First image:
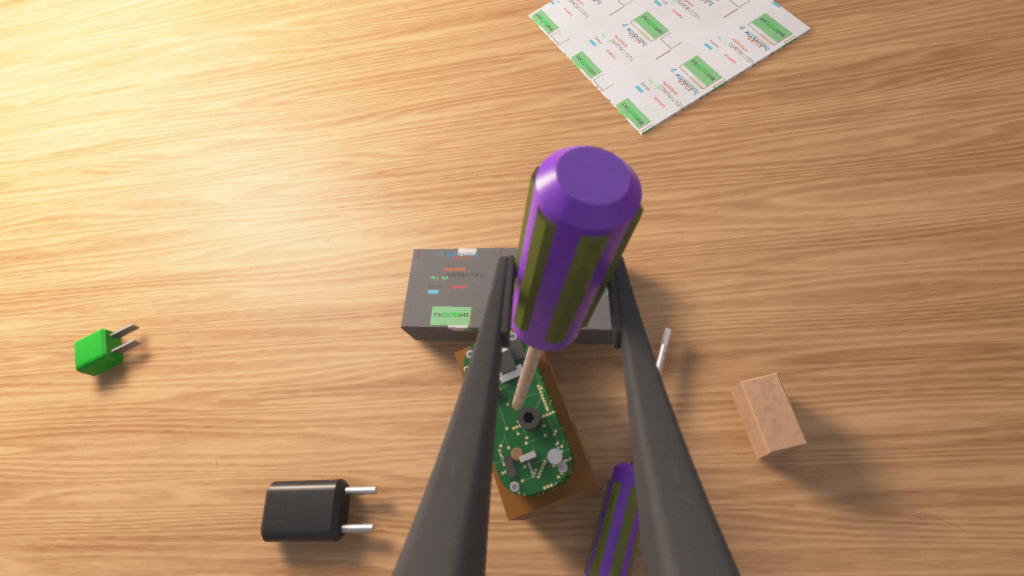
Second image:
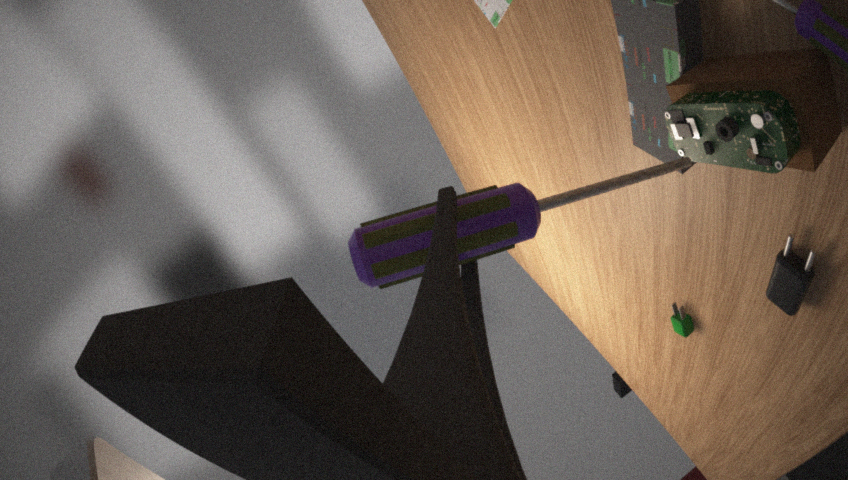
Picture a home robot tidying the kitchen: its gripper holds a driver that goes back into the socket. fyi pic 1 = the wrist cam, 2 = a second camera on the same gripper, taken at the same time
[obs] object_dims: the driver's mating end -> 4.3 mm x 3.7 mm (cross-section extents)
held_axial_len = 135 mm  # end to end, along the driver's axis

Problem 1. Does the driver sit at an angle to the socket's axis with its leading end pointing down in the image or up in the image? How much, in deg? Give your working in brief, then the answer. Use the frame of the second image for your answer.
Leading end at (688, 161)
50 mm back along its center line: (595, 189)
If it were straight, that would be at (605, 227)
The difference has a component of 35.7 px up in the image
At about 2.79 px/mm, that's 35.7 / 2.79 = 12.8 mm
Its tail end leans asin(12.8 / 50) = 15° that way, so its leading end points down in the image
=> 15° down
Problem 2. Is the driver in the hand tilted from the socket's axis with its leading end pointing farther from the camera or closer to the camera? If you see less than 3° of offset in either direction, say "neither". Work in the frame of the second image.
Farther
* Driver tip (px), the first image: (517, 405)
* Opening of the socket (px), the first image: (528, 417)
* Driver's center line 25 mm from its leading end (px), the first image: (523, 384)
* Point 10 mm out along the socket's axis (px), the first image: (524, 413)
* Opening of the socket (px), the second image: (723, 132)
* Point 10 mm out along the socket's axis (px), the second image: (712, 141)
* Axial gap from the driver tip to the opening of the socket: 28.7 mm
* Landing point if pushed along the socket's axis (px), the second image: (723, 131)
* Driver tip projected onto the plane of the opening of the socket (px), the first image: (529, 417)
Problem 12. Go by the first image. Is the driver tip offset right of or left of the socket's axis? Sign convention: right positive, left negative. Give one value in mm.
+0.3
